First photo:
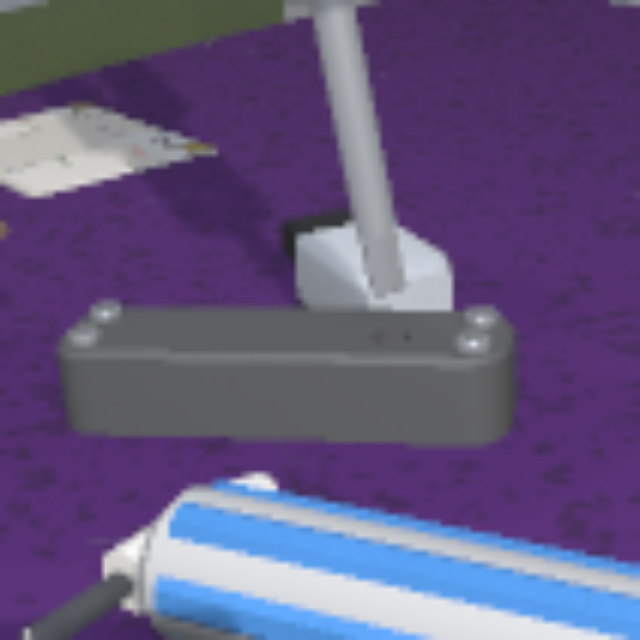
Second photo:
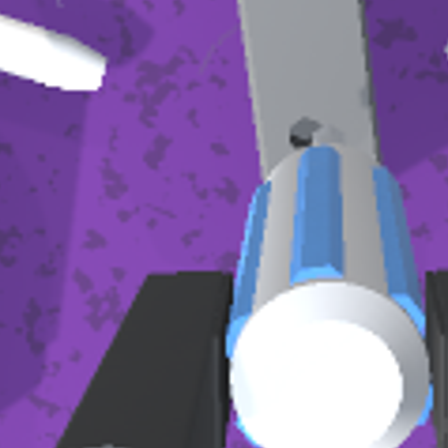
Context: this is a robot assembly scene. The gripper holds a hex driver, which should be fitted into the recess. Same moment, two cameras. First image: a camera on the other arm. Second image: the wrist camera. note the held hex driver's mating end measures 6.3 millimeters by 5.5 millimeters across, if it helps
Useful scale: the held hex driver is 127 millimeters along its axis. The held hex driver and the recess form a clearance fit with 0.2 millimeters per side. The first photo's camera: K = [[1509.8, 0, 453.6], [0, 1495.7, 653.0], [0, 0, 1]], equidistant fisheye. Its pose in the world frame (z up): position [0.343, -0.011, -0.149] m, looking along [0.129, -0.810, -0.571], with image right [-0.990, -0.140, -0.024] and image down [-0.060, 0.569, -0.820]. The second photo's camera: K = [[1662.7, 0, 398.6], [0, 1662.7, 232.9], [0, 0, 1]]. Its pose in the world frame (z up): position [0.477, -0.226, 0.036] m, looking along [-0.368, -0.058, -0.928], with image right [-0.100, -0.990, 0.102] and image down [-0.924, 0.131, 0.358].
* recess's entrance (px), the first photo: [389, 336]
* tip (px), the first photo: [388, 288]
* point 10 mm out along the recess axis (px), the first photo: [387, 278]
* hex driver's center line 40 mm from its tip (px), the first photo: [341, 50]
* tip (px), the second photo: [328, 141]
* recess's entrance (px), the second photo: [306, 135]
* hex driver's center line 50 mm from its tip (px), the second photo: [329, 208]
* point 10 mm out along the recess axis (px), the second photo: [309, 153]
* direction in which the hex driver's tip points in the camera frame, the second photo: [-0.04, -0.24, 0.97]
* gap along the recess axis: 7 mm
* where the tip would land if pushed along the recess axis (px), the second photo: [326, 129]
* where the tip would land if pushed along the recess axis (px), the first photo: [390, 328]
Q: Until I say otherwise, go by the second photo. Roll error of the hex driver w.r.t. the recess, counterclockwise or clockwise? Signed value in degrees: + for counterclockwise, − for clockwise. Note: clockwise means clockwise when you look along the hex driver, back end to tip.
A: -6
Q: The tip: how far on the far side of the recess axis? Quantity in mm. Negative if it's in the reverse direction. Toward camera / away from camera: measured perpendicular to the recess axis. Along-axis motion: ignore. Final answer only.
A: 0
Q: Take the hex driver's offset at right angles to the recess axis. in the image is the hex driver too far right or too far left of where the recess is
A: too far right
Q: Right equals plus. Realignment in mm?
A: -4 mm
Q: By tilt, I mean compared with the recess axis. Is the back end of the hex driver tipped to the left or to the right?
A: left
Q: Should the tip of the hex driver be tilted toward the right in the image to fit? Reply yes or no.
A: no
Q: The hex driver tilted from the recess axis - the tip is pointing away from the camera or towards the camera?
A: away
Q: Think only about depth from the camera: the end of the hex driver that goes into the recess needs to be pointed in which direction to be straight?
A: Toward the camera
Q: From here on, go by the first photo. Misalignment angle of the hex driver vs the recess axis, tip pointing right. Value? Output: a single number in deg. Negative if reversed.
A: 8
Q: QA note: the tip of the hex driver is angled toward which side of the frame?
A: Right
